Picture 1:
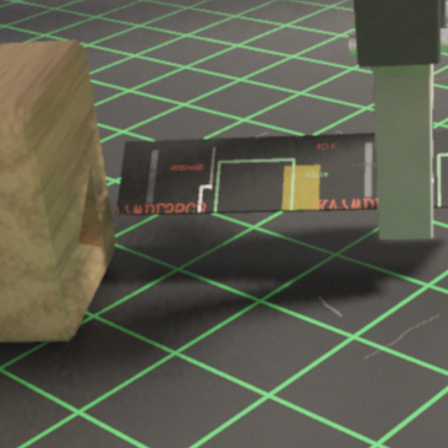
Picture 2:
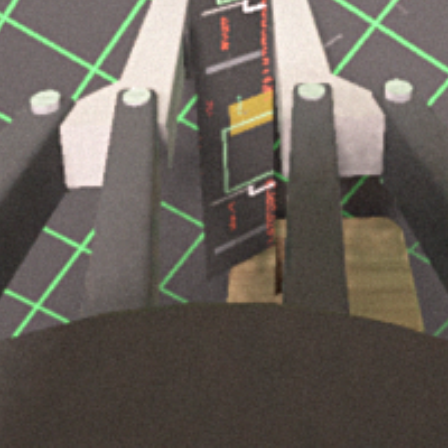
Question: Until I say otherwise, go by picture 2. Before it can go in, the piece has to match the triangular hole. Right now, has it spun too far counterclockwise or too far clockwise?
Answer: counterclockwise

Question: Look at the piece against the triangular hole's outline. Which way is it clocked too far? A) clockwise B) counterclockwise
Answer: B

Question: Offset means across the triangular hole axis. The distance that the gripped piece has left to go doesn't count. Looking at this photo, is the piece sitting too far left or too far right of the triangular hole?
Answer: It's sitting too far left.

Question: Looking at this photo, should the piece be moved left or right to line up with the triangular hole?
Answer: It should be moved right.

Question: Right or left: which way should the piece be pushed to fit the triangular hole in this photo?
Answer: It should be pushed to the right.

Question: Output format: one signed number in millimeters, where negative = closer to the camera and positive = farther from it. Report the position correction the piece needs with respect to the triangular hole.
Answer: -1.9
